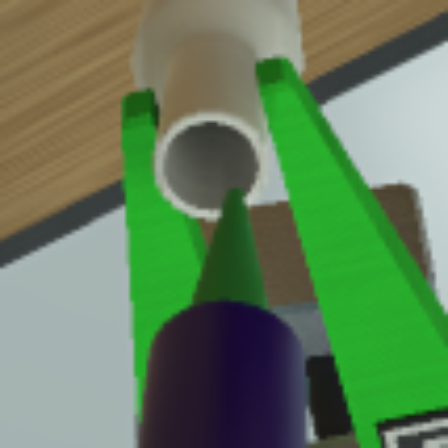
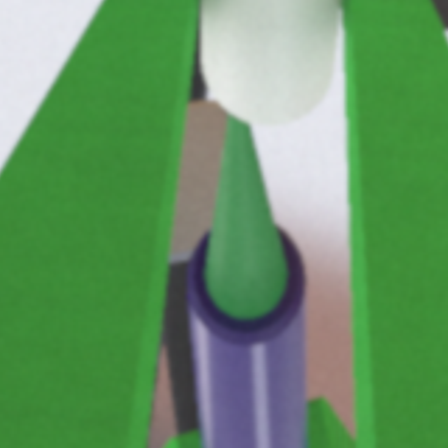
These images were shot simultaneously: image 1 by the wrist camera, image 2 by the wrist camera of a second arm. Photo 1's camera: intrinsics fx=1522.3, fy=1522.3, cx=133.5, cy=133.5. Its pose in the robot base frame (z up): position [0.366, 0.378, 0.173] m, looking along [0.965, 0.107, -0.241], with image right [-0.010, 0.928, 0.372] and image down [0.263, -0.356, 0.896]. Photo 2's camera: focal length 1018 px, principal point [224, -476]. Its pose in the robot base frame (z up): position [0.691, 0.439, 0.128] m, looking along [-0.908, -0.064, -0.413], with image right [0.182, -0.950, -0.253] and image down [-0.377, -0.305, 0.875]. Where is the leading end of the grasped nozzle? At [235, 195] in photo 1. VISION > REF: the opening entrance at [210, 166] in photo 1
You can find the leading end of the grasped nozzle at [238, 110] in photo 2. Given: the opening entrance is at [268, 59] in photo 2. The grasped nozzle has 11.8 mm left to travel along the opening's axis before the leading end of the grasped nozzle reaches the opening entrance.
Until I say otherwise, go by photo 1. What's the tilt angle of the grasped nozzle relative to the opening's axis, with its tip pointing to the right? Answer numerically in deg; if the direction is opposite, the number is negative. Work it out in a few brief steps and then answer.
Tip at [235, 195]
30 mm back along its center line: [228, 335]
If it were straight, that would be at [232, 304]
The difference has a component of 3.4 px to the left
At about 9.42 px/mm, that's 3.4 / 9.42 = 0.4 mm
Its back end leans asin(0.4 / 30) = 1° that way, so its tip points to the right
Answer: 1
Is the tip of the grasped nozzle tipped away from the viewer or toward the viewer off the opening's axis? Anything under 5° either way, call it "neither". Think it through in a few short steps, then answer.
Tip at [235, 195]
30 mm back along its center line: [228, 335]
If it were straight, that would be at [232, 304]
The difference has a component of 32.6 px away from the viewer
At about 8.4 px/mm, that's 32.6 / 8.4 = 3.9 mm
Its back end leans asin(3.9 / 30) = 7° that way, so its tip points toward the viewer
Answer: Toward
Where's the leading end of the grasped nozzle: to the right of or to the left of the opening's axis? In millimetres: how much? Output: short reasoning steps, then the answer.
Tip at [235, 195], opening at [210, 166]
Gap along the axis ≈ 11.8 mm
Pushed straight in, it lands at [236, 160]
Its miss has a component of 24.9 px to the right
Scale that way ≈ 7.61 px/mm
Offset = 24.9 / 7.61 = 3.3 mm
Answer: 3.3 mm right
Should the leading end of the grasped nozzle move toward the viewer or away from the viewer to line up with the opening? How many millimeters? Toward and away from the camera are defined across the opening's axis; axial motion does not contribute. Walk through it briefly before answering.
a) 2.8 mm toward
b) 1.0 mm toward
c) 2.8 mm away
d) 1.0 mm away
Tip at [235, 195], opening at [210, 166]
Gap along the axis ≈ 11.8 mm
Pushed straight in, it lands at [236, 160]
Its miss has a component of 7.3 px toward the viewer
Scale that way ≈ 7.06 px/mm
Offset = 7.3 / 7.06 = 1.0 mm
Answer: d
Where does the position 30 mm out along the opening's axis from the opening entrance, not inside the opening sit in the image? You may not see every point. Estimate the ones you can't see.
[204, 264]
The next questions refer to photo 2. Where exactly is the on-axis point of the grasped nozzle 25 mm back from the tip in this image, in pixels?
[244, 231]
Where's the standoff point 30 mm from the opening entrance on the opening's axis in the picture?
[262, 185]
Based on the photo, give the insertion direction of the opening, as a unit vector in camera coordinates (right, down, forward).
[0.00, -0.84, -0.54]
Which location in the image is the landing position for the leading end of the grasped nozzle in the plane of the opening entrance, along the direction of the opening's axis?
[238, 56]
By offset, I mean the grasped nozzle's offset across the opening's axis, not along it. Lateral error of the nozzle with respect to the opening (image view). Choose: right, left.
Left
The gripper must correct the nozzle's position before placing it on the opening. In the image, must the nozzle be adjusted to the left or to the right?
To the right
